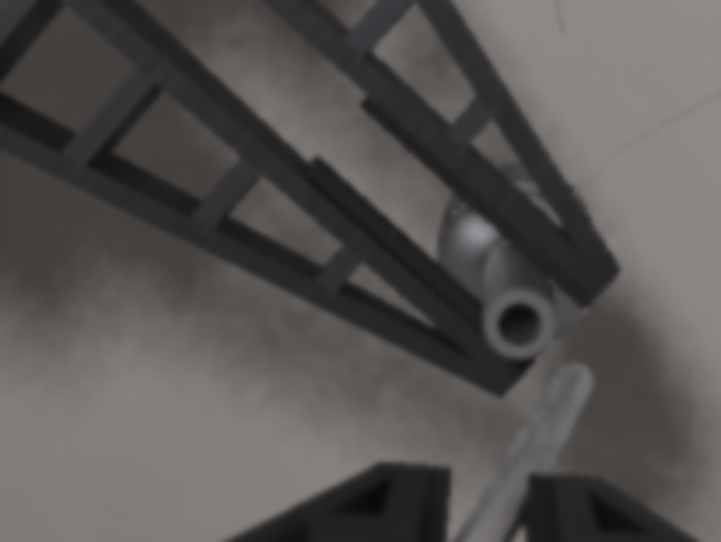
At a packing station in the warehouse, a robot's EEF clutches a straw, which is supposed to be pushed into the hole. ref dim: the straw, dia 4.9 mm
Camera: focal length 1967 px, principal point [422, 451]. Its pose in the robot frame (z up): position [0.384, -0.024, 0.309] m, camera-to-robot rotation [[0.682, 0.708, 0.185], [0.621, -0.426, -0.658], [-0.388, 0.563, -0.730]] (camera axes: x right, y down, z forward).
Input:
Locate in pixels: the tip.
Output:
[573, 381]
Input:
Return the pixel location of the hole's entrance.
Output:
[519, 324]
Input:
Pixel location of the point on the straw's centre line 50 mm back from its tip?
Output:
[509, 495]
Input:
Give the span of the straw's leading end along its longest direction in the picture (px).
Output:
40 px
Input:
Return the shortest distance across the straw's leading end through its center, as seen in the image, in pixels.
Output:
38 px
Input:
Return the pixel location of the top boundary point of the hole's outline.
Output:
[519, 302]
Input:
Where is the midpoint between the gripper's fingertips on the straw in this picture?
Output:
[488, 495]
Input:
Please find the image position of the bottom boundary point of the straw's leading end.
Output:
[573, 401]
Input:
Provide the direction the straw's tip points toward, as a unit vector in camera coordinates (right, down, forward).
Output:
[0.20, -0.26, 0.94]
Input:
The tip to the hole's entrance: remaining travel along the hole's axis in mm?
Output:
Hard to tell from nearly end-on: probably 0 to 23 mm. A side view would help.
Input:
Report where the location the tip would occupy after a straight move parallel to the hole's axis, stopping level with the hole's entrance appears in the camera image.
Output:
[572, 375]
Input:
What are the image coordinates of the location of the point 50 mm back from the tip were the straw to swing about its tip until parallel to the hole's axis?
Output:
[591, 509]
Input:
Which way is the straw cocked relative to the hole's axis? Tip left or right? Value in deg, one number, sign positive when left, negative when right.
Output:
-9
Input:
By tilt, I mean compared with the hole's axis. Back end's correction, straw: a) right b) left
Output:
a
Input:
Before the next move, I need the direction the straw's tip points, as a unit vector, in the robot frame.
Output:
[0.13, -0.39, -0.91]
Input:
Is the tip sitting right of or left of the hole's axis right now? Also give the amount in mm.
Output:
Right, 6.7 mm
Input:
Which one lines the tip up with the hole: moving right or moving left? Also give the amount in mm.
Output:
Left, 6.7 mm
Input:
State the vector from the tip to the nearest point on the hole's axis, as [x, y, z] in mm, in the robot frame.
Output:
[-9.3, -0.5, 0.3]
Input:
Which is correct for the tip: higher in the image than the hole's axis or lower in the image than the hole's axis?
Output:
Lower
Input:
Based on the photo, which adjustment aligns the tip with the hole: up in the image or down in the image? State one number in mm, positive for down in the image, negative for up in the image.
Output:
-6.4
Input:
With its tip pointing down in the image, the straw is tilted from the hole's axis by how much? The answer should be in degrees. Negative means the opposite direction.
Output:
1
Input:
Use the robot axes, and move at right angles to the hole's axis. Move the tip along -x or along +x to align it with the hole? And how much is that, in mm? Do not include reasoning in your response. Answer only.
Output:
-x, 9.3 mm
